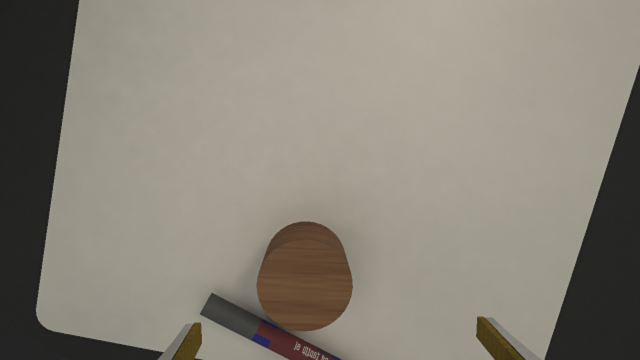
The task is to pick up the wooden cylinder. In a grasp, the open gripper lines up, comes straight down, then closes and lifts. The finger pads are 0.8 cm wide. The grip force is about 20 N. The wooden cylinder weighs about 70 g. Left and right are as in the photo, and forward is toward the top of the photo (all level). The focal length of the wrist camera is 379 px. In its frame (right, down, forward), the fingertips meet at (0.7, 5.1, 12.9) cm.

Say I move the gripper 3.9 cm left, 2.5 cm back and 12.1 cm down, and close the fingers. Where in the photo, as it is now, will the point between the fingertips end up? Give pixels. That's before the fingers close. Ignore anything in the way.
(265, 271)

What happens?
A finger hits the wooden cylinder on the way in.
